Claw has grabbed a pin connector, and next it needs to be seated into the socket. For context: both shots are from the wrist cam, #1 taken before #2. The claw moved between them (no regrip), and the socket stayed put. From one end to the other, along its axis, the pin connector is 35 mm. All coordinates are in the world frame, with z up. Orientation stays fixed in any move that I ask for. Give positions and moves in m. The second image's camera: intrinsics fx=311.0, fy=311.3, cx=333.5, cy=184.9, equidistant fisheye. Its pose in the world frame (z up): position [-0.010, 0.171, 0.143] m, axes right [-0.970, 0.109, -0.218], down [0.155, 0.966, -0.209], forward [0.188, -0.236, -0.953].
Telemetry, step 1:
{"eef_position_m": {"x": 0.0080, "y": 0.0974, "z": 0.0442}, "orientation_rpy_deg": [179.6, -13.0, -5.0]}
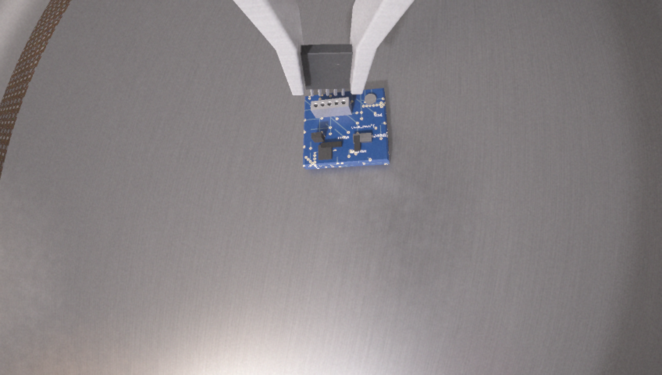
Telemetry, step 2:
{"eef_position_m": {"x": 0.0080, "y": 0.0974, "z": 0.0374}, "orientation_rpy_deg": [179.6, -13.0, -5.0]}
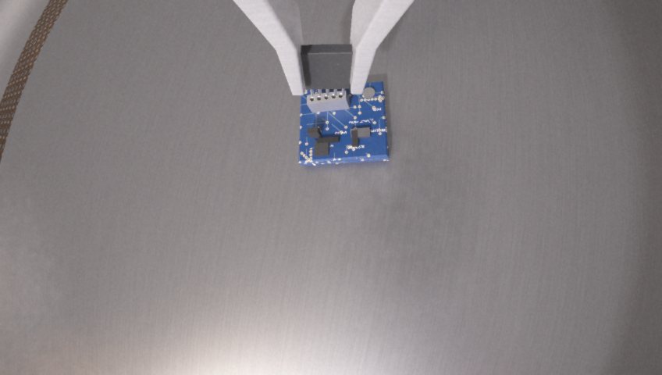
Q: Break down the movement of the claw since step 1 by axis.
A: {"x": 0.0000, "y": 0.0000, "z": -0.0068}

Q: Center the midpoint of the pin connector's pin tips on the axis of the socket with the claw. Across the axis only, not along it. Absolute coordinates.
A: {"x": 0.0097, "y": 0.0963, "z": 0.0374}
